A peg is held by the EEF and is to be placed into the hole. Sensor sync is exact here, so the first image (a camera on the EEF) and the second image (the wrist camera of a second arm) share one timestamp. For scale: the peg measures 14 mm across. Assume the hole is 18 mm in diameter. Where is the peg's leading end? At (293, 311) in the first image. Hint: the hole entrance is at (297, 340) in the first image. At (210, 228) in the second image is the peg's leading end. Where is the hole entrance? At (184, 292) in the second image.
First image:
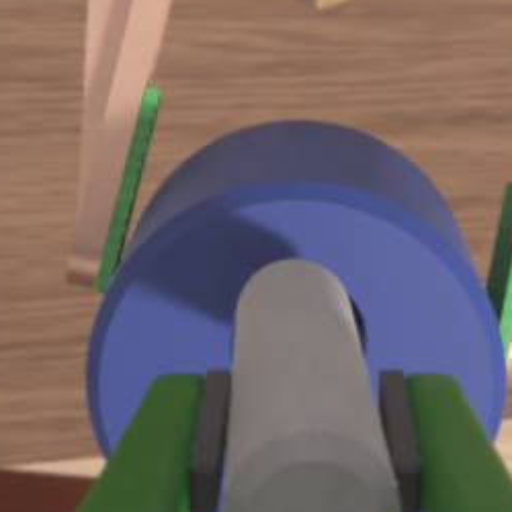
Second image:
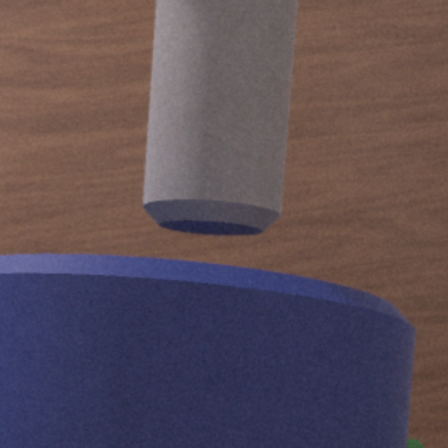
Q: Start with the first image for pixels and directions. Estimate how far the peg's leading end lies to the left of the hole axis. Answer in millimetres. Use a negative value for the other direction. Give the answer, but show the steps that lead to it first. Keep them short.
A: Leading end at (293, 311), hole at (297, 340)
Gap along the axis ≈ 5.9 mm
Pushed straight in, it lands at (293, 294)
Its miss has a component of 4.9 px to the left
Scale that way ≈ 7.75 px/mm
Offset = 4.9 / 7.75 = 0.6 mm
Final answer: 0.6

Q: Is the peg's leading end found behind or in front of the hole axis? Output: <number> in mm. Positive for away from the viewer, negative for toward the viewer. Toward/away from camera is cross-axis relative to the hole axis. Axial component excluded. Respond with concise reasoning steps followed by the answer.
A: The first image: leading end at (293, 311), hole at (297, 340)
The second image: leading end at (210, 228), hole at (184, 292)
Let g be the gap along the axis, d the offset away from the first image's camera, and s the offset to the right in the first image
s ≈ -0.6 mm
In the first image it looks -3.5 mm out along the axis: 0.38 g + 0.93 d = -3.5
In the second image it looks 6.7 mm out along the axis: 0.99 g - 0.14 d + 0.04 s = 6.7
Solving: g = 5.9 mm, d = -6.2 mm
Final answer: -6.2

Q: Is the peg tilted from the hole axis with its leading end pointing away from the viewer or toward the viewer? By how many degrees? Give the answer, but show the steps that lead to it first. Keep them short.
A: If it were straight, the peg would be seen about 21° from end-on
It's seen about 16° from end-on
Its back end leans 21 - 16 = 5° toward the viewer, so its leading end points away from the viewer
Final answer: Away, 5 degrees

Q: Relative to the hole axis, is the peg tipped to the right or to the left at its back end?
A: Right

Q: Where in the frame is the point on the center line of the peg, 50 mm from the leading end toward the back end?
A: (308, 482)

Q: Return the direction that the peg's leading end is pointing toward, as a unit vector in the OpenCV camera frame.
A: [-0.04, -0.10, 0.99]

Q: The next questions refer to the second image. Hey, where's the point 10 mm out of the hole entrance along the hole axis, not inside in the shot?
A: (191, 201)

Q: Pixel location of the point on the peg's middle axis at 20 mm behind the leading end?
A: (225, 26)

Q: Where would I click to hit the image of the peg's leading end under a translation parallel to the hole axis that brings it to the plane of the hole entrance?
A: (205, 286)
